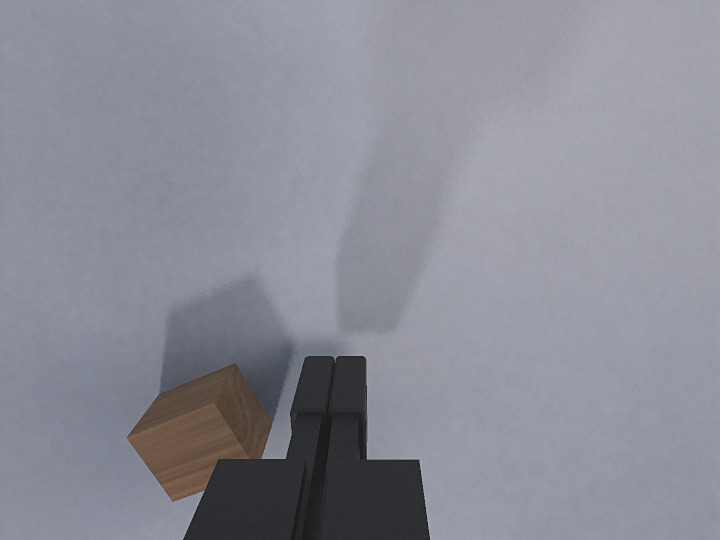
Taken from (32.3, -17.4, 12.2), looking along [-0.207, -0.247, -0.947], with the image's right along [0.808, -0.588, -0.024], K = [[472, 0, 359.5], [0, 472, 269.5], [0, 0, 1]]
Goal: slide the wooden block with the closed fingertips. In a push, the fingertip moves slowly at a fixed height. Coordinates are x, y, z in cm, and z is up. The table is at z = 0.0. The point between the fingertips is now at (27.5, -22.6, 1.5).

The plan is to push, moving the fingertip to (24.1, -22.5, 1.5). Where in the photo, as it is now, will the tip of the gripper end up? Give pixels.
(237, 453)

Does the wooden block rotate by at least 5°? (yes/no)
yes
